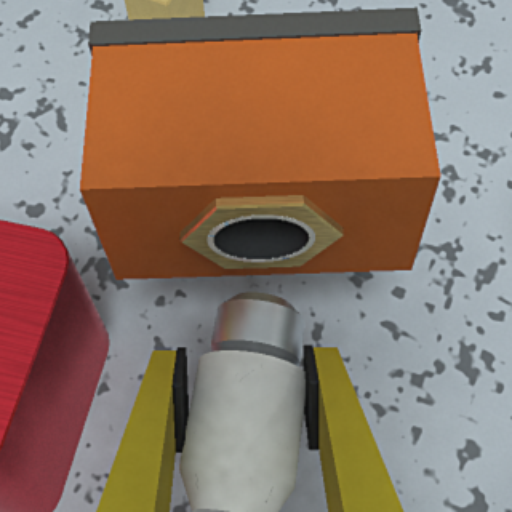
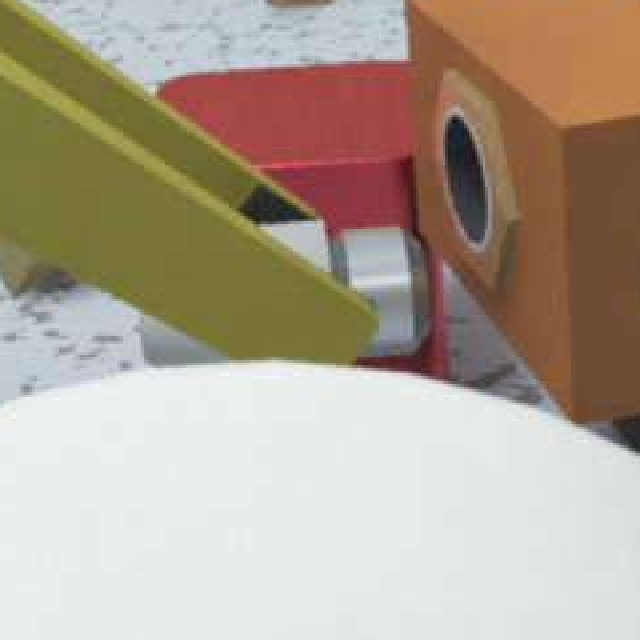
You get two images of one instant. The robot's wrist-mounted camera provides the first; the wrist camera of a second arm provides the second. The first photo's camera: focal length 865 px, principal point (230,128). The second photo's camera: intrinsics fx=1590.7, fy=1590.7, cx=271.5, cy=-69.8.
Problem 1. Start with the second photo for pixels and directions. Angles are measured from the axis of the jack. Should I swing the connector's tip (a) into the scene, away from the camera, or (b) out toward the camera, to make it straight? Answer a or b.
a

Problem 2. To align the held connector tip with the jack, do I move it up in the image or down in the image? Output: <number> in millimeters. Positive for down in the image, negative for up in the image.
-14.2

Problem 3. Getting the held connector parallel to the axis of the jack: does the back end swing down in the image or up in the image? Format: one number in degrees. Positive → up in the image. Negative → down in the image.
-5

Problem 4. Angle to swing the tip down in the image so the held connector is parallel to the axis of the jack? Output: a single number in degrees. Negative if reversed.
-5

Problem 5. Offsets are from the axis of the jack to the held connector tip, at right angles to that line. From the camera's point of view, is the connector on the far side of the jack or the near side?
The far side

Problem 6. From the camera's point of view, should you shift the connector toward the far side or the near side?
The near side

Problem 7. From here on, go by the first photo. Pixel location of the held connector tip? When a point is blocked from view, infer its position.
(262,304)

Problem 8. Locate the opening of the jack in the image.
(261,239)

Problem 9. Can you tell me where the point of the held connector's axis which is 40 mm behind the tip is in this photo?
(232,508)

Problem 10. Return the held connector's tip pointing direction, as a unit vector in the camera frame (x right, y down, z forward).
[0.16, -0.83, 0.53]

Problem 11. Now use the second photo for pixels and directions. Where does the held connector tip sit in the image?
(423,286)

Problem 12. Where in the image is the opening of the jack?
(465,179)

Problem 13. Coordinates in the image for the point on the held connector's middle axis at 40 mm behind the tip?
(154,311)

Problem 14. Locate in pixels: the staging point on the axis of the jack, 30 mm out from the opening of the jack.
(266,213)

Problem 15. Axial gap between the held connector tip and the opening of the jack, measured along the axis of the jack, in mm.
7.4 mm

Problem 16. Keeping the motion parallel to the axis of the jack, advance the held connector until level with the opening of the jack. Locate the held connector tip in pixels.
(470,278)

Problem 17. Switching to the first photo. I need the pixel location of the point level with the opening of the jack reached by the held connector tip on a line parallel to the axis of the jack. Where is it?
(261,272)

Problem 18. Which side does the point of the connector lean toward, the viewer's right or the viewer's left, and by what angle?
The viewer's right, 10°

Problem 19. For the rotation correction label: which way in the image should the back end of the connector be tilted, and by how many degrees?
Right, 10°
